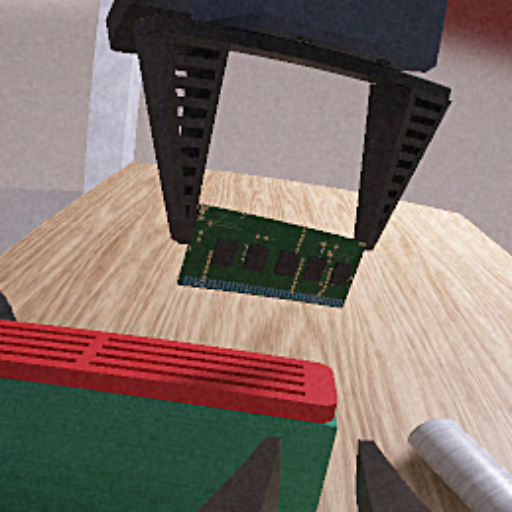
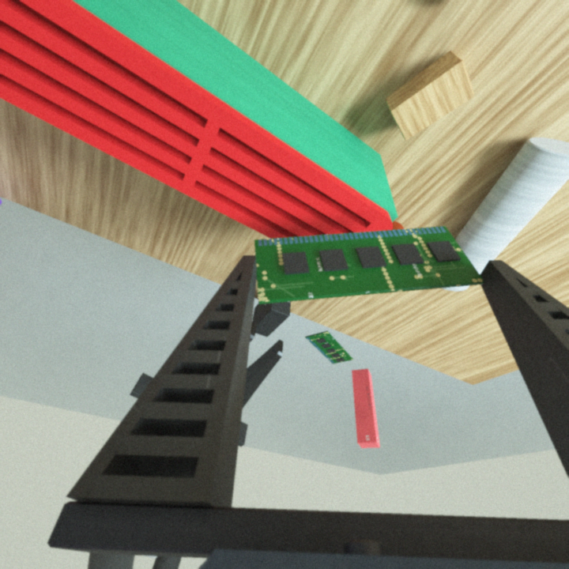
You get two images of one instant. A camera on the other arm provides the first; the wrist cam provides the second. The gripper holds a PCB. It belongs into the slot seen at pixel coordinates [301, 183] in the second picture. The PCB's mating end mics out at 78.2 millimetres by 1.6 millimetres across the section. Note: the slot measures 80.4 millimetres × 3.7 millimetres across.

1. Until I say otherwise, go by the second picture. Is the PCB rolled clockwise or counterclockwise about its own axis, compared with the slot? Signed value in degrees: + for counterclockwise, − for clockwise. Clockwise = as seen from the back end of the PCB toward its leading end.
32.5
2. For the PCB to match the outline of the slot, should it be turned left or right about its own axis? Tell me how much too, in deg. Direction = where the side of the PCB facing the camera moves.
right, 32.5°
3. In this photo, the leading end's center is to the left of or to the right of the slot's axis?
right
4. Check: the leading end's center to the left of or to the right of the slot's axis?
right
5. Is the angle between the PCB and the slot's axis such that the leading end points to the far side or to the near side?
near side
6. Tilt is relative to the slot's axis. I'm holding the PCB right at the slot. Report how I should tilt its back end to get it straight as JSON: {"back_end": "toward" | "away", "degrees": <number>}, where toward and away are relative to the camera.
{"back_end": "toward", "degrees": 5.9}
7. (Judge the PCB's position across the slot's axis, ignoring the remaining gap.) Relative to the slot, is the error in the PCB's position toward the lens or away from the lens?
Away from the lens
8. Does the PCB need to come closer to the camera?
Yes.
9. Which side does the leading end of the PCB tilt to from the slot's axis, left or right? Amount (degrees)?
left, 6.8°
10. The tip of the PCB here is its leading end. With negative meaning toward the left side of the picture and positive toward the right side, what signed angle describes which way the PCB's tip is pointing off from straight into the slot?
-6.8°
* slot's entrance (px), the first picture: (204,352)
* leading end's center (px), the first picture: (266,296)
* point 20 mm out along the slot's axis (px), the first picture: (210,305)
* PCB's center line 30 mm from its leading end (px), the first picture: (291,224)
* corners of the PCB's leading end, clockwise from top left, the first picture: (180,284), (337,306), (339,308), (182,286)
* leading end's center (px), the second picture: (351,233)
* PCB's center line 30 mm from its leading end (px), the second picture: (373,291)
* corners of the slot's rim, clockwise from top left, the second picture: (220,127), (371,223), (366,228), (216,135)
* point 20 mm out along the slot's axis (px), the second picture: (302,207)
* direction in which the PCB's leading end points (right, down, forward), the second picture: [-0.11, -0.76, 0.64]
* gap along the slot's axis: 25.6 mm
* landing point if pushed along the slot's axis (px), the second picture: (344,200)
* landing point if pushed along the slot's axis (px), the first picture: (257,356)
